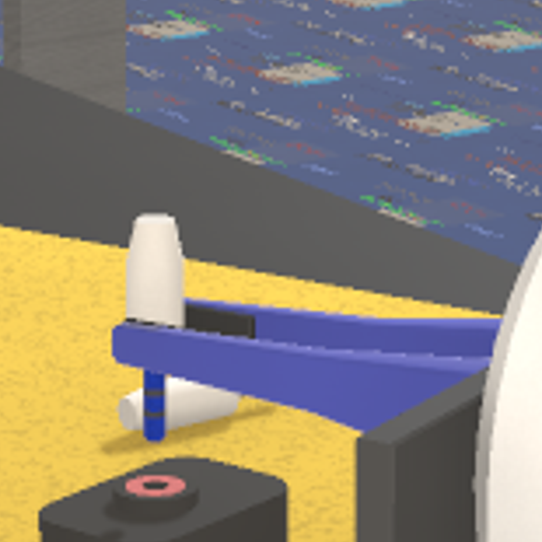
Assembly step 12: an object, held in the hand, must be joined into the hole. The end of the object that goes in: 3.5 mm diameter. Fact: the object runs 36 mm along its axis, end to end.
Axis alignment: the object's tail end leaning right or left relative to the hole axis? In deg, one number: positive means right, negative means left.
1

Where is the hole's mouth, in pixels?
(155, 485)

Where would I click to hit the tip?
(154, 439)

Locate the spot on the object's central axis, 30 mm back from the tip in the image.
(154, 256)

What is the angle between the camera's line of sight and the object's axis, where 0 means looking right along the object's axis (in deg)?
72 deg

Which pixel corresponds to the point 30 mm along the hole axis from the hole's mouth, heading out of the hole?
(153, 304)

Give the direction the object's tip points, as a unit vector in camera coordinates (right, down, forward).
[0.02, 0.92, 0.38]

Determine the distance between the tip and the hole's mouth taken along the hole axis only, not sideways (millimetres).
8 mm

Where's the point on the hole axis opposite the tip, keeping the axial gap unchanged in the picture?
(154, 439)

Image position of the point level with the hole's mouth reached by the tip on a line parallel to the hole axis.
(155, 485)
